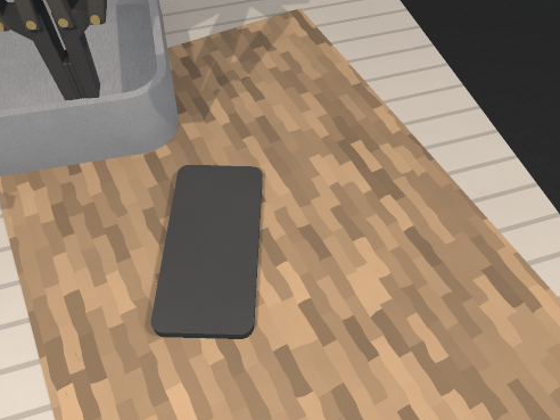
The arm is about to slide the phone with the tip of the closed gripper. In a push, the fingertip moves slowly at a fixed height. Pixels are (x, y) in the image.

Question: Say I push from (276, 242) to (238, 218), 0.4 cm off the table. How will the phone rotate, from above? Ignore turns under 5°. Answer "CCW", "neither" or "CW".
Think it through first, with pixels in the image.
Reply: In the image, it goes mostly left.
The center of mass is at (212, 243).
The push's line passes above the center of mass.
Pushing left, above the center of mass, turns it counterclockwise.
Answer: CCW
